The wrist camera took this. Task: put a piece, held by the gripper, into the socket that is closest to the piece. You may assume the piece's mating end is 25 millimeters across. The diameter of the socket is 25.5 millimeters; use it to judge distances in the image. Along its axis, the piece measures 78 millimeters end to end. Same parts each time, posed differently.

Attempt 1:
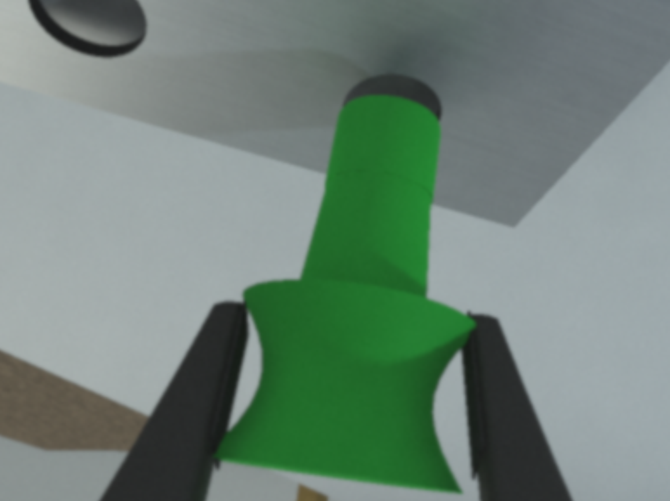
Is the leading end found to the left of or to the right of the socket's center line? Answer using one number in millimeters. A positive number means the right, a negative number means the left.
-0.5
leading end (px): [390, 121]
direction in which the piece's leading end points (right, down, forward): [0.12, -0.88, 0.45]

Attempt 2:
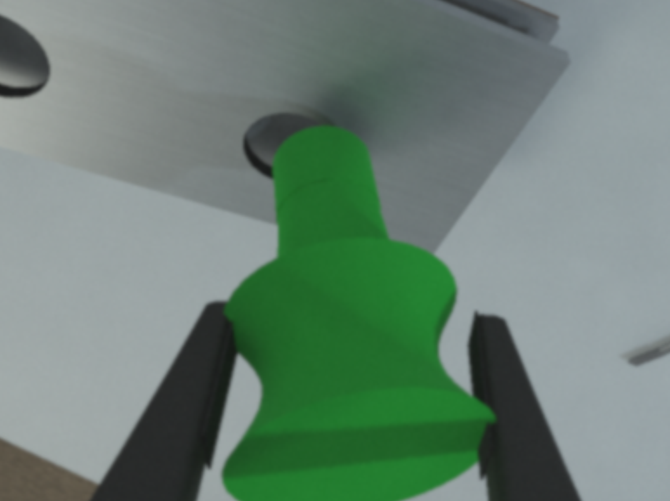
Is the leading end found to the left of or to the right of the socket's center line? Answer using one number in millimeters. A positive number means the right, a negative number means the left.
8.4
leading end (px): [321, 160]
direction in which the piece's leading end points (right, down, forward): [-0.19, -0.67, 0.71]

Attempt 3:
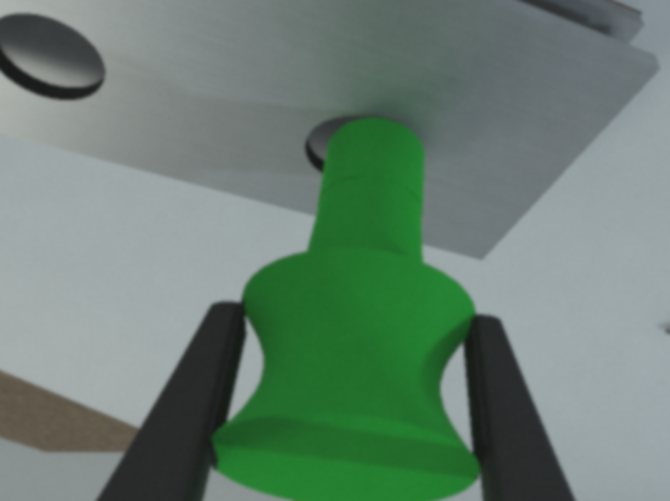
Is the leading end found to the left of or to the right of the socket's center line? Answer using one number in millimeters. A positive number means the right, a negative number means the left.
5.7
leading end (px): [376, 150]
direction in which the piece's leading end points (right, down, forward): [0.04, -0.73, 0.68]

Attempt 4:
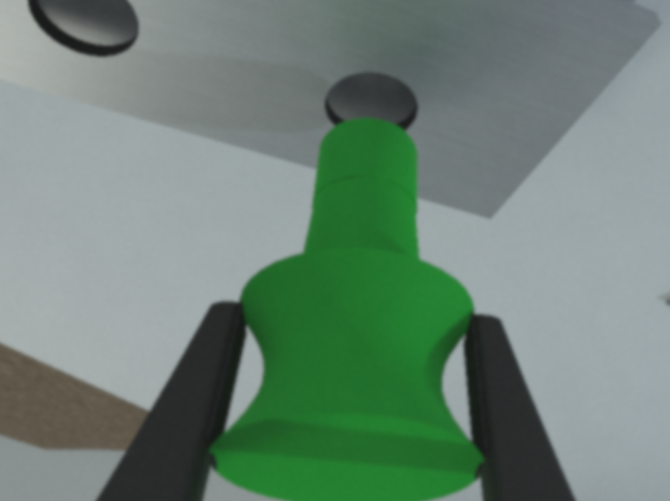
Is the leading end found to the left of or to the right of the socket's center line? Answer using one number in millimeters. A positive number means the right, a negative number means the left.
0.0
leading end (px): [368, 150]
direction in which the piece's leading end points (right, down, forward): [0.01, -0.73, 0.68]

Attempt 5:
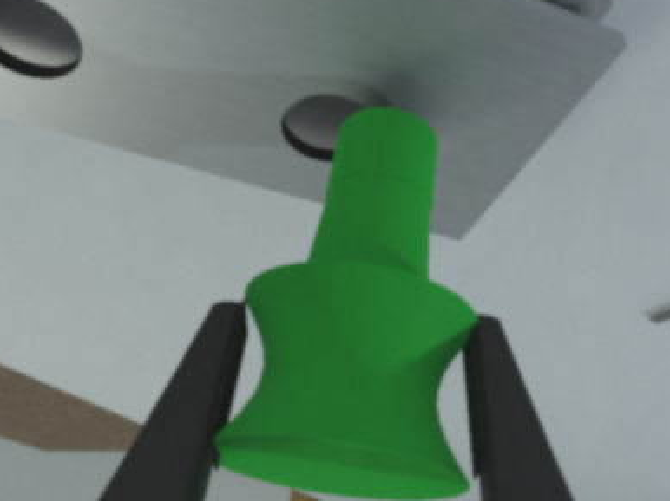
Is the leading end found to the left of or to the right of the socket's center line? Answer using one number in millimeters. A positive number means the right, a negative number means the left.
15.2
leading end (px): [388, 137]
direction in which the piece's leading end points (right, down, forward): [0.11, -0.80, 0.59]

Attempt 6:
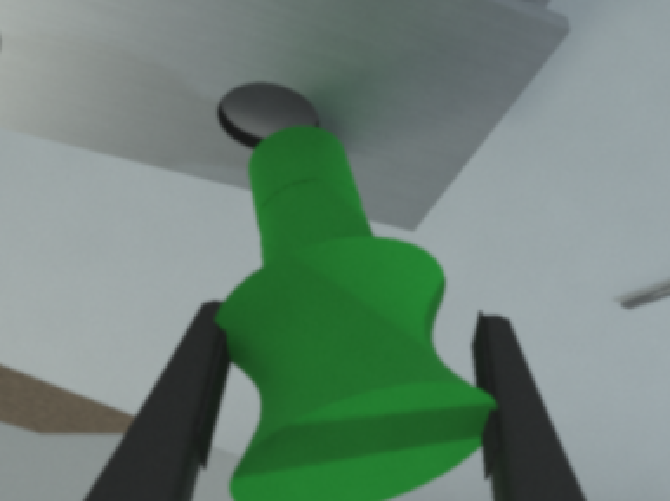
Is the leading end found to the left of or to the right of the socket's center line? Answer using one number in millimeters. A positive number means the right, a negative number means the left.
8.7
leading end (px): [297, 160]
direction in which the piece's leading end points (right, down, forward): [-0.28, -0.67, 0.68]

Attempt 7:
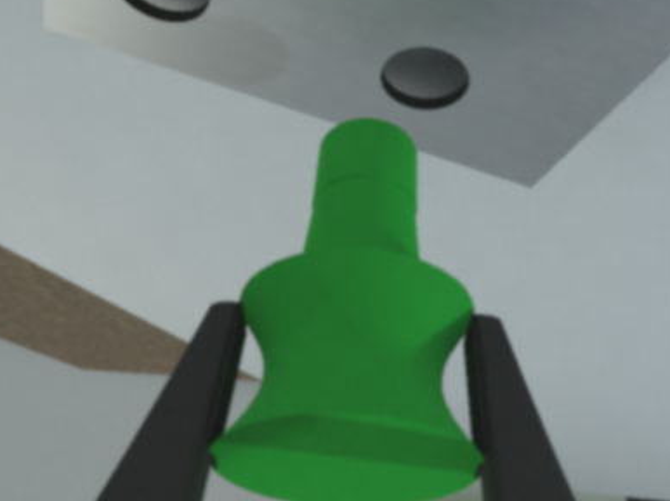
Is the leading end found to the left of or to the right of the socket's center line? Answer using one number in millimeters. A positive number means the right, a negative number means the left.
-13.1
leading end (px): [368, 150]
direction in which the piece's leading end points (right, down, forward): [0.01, -0.73, 0.68]

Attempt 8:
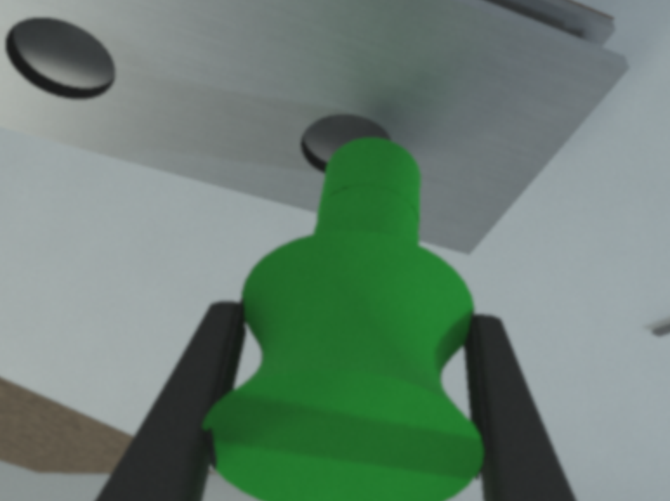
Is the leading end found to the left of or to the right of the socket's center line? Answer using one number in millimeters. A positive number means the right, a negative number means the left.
7.7
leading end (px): [373, 173]
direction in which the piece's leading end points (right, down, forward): [0.03, -0.60, 0.80]
